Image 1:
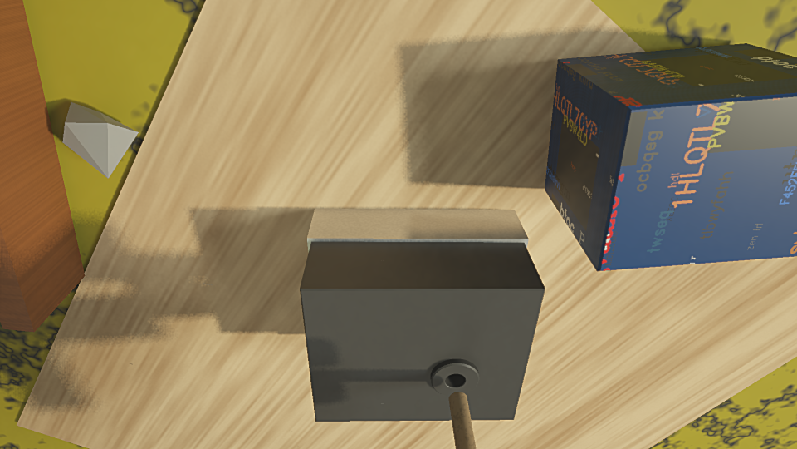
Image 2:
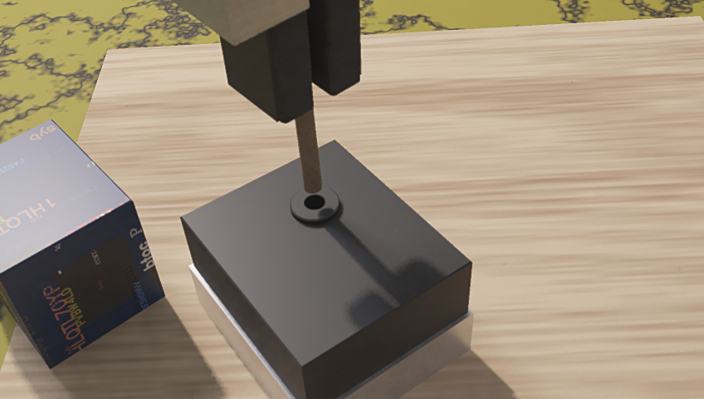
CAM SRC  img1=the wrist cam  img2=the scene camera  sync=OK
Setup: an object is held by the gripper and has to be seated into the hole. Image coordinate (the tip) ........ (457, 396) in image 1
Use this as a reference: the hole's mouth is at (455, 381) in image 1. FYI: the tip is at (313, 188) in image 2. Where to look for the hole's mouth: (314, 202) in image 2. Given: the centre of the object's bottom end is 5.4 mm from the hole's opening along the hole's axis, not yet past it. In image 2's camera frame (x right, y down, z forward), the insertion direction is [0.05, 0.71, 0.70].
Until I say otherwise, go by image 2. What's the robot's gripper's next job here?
It's lined up and straight, so push it straight in.
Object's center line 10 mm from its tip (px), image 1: (462, 427)
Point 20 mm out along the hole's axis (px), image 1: (465, 444)
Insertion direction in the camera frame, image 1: [-0.02, -0.52, 0.85]
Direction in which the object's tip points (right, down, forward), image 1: [-0.02, -0.52, 0.86]
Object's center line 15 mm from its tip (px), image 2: (308, 148)
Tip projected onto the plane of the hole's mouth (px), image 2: (314, 202)
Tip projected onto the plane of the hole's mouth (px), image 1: (455, 381)
